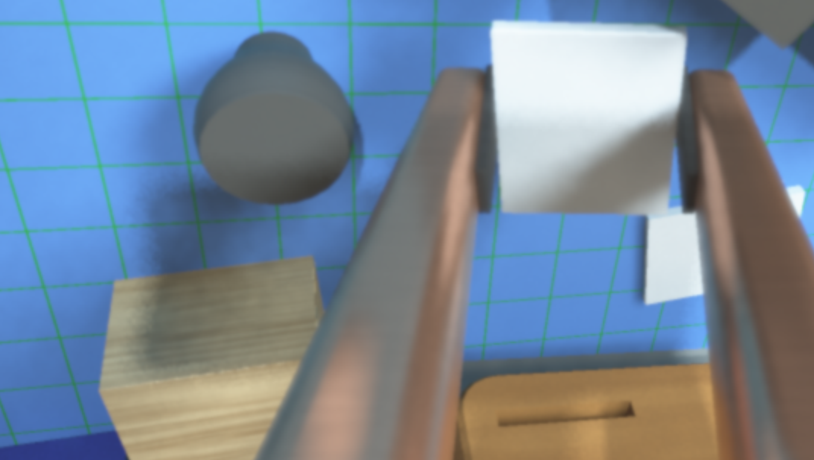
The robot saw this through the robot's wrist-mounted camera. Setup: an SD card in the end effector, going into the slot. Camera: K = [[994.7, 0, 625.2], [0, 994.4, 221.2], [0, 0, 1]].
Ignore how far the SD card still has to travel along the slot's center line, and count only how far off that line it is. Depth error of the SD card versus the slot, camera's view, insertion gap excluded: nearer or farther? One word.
nearer

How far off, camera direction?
3.5 mm too close to the camera.

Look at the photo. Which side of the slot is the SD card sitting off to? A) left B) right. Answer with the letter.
A

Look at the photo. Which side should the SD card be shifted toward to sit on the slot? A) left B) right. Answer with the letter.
B

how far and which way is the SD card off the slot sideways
6.1 mm left

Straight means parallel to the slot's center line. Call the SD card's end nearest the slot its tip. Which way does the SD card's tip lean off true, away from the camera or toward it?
Away

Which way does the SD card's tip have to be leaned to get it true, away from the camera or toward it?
Toward

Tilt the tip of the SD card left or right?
Left

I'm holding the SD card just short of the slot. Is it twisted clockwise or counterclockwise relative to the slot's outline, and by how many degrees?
Clockwise, 13 degrees.

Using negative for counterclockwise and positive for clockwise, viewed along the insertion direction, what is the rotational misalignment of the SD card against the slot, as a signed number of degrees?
+13°

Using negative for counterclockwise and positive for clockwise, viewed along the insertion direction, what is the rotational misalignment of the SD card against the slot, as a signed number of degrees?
+13°
